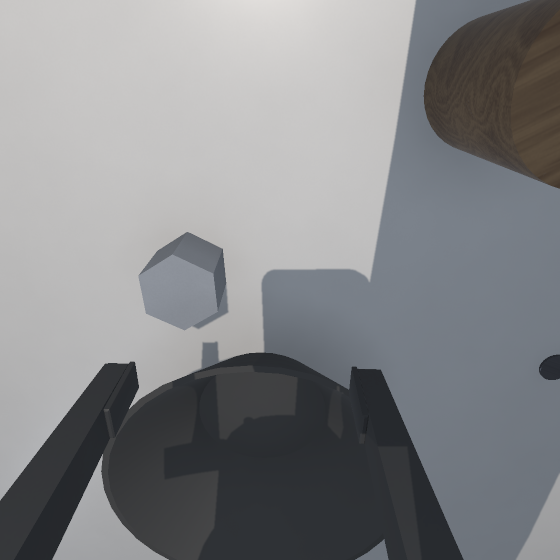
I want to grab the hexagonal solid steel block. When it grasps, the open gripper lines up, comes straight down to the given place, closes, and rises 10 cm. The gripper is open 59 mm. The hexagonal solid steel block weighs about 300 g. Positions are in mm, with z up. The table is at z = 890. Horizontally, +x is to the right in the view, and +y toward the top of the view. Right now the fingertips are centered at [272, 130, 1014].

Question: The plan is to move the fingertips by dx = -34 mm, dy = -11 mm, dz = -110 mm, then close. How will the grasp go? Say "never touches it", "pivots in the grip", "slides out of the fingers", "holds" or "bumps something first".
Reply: holds
